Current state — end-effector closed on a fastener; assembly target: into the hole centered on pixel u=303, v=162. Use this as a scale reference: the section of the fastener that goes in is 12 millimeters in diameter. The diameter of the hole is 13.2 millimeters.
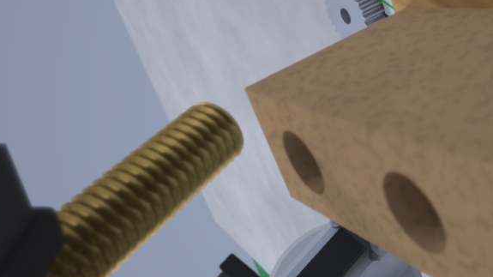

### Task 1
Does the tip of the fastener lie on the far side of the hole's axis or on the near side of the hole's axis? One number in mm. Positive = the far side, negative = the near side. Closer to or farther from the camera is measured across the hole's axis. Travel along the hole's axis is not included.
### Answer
4
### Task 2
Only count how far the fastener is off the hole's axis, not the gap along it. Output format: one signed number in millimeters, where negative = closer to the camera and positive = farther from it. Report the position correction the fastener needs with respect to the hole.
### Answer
-4
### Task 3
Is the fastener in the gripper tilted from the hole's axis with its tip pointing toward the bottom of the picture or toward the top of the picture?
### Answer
Up
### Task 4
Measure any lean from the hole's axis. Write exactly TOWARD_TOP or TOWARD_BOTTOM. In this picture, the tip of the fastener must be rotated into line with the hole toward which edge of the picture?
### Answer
TOWARD_BOTTOM
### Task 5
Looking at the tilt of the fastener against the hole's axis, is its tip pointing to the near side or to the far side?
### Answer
Far side
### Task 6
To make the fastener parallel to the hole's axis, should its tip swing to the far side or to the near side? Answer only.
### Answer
Near side
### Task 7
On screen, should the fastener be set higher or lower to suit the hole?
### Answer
lower
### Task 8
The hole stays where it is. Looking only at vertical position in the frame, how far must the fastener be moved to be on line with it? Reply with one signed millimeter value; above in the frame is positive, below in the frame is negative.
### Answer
-13 mm
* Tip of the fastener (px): (217, 129)
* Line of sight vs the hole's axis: 72 deg
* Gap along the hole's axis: 10 mm
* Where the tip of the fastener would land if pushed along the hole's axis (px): (263, 105)
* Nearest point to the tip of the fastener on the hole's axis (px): (257, 189)
